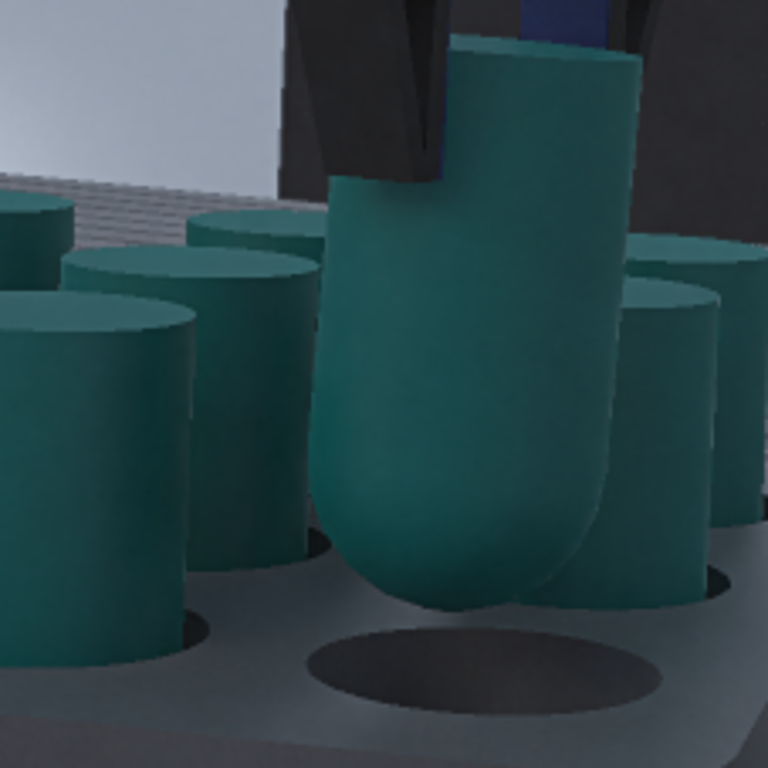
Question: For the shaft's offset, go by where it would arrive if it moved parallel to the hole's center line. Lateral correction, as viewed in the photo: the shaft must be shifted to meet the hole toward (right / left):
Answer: Right

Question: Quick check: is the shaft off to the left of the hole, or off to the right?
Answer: It's off to the left.

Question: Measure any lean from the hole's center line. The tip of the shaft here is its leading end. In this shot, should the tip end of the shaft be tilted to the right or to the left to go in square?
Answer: It should be tilted to the right.

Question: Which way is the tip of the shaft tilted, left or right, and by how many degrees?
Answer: Left, 2 degrees
